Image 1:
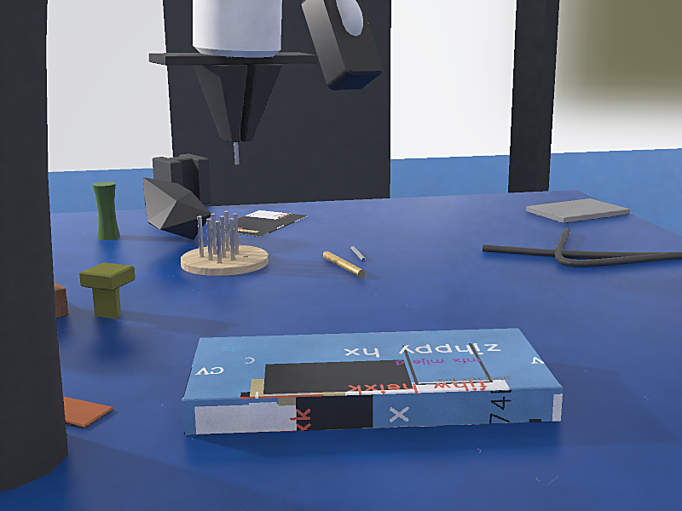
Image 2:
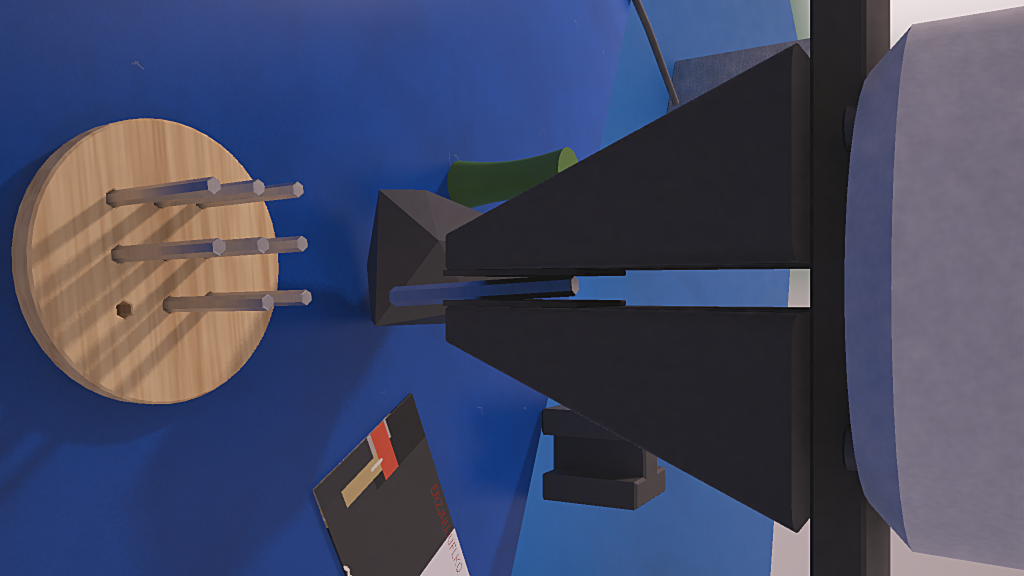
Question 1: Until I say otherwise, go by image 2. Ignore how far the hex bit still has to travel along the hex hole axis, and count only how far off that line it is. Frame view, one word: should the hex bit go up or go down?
down
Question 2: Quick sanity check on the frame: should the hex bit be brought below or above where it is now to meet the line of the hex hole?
Below
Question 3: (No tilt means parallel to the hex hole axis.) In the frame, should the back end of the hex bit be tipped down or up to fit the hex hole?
down
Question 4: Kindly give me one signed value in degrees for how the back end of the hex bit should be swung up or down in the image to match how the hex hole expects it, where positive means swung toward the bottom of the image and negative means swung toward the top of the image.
+2°
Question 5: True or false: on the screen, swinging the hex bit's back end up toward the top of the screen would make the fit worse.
True
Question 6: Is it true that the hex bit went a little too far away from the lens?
Yes
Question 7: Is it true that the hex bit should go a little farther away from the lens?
No
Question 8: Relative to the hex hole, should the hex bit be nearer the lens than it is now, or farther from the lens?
Nearer
